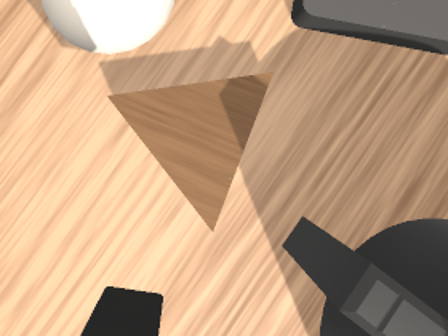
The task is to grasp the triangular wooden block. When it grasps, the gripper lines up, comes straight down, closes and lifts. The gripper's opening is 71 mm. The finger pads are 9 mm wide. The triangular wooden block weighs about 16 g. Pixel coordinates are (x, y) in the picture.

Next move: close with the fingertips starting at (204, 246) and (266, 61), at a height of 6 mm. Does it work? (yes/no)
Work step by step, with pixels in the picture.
Way in: clear.
The fingers overlap it by 12 mm from their tips.
Width at the pads: 57 mm
Once gripped, the pads press on it head-on.
Weight: about 16 g
Center of mass: (197, 132), 16 mm horizontally from the middle of where it's gripped
The pads can hold that.
Answer: yes
